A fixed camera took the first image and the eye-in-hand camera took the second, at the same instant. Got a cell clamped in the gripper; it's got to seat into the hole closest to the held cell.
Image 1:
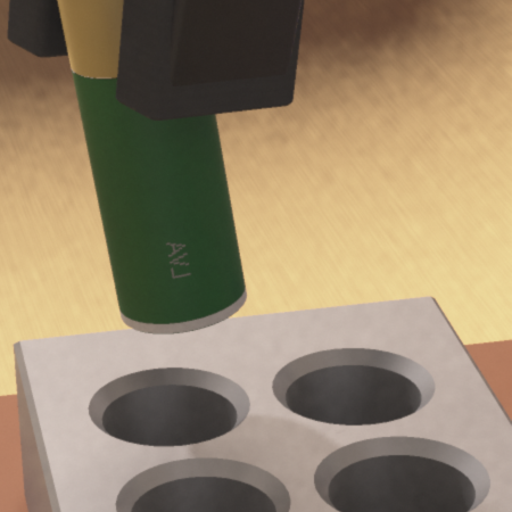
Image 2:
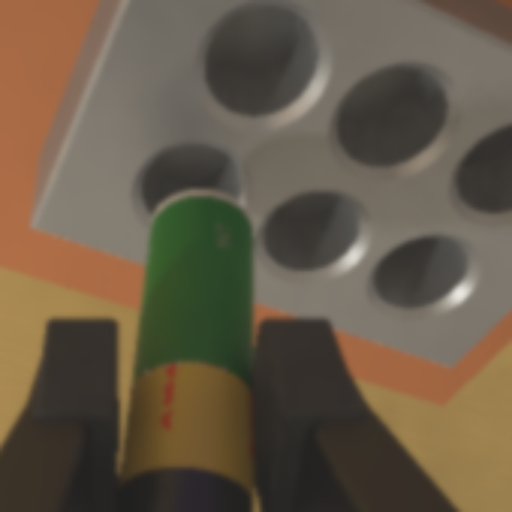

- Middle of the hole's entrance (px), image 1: (168, 405)
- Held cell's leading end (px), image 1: (184, 307)
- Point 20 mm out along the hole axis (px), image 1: (163, 282)
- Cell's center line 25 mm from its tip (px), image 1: (153, 145)
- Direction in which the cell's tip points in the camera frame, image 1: [0.21, 0.89, 0.40]
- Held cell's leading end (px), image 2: (201, 229)
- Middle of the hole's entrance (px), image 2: (192, 194)
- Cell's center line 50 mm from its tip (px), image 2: (187, 469)
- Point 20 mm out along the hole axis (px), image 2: (199, 258)
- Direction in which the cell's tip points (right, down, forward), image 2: [0.10, -0.77, 0.63]
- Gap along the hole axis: 15.5 mm
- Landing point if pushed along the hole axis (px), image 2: (195, 181)
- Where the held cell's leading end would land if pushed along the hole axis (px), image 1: (187, 401)
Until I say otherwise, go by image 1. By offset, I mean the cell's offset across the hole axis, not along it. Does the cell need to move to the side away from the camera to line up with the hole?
No
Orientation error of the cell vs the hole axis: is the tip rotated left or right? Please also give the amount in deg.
Right, 8 degrees
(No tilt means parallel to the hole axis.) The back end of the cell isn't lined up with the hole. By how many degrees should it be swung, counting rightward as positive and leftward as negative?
+8°
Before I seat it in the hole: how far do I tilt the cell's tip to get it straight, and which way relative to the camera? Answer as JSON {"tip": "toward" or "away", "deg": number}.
{"tip": "away", "deg": 2}
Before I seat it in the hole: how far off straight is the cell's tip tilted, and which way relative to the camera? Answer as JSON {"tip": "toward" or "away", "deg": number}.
{"tip": "toward", "deg": 2}
